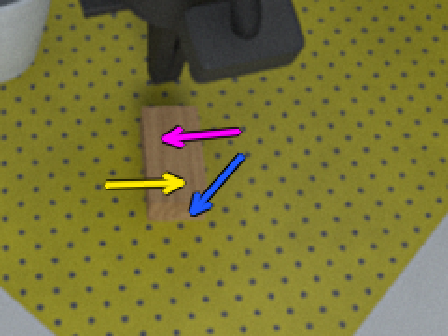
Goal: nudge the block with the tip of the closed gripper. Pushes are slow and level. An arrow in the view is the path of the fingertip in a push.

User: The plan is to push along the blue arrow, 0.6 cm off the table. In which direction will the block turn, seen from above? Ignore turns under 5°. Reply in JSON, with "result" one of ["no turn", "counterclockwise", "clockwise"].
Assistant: {"result": "clockwise"}
